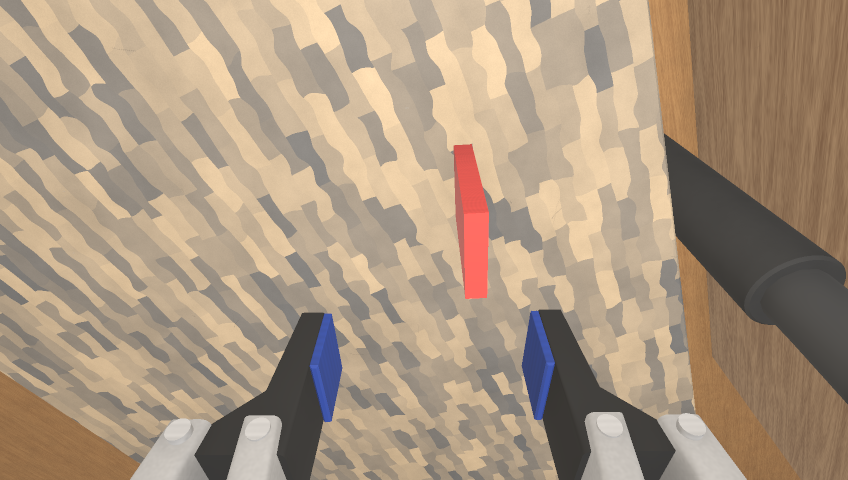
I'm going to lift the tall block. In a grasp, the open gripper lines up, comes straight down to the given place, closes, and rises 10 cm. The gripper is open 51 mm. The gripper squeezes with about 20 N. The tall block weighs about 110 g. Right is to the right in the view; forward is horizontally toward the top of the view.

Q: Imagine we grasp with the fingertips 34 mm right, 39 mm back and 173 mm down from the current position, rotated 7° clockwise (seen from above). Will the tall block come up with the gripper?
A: Yes
